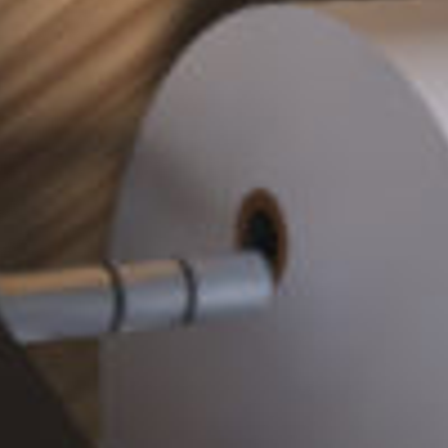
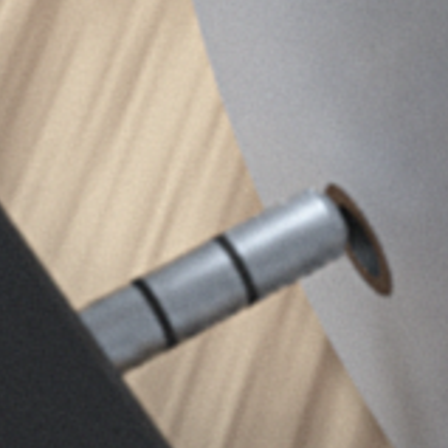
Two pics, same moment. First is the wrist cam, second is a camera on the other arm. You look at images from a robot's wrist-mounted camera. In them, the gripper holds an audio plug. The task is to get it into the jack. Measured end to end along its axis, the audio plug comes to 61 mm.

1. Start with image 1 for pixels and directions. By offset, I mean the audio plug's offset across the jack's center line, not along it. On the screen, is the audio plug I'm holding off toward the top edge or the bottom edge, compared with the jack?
bottom
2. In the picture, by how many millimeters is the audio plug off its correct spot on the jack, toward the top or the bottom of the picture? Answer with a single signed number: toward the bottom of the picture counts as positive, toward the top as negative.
+3.9 mm
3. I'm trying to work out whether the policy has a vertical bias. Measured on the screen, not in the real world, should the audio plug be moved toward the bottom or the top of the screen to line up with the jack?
Top
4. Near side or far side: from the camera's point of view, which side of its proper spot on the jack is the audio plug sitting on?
Near side
